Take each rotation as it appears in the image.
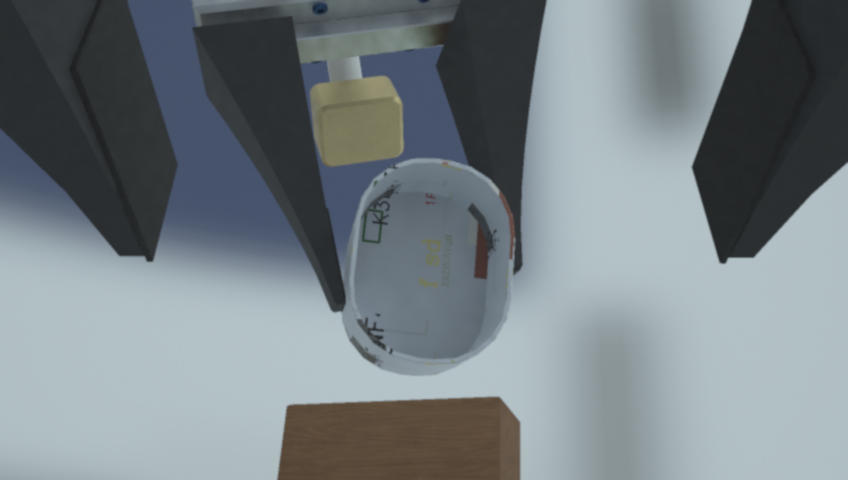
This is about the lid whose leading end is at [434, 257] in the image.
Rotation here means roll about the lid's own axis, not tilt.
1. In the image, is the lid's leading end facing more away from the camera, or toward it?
toward
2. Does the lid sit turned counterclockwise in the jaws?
no
